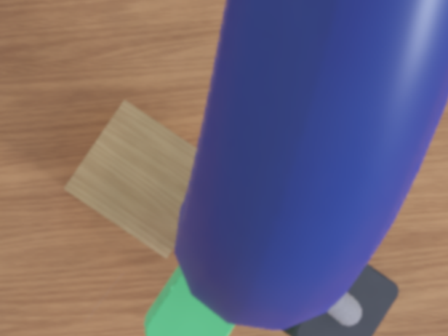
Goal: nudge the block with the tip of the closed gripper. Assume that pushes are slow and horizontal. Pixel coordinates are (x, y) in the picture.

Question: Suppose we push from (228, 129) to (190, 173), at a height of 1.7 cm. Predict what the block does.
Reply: It slides, and turns clockwise by about 15° (seen from above).
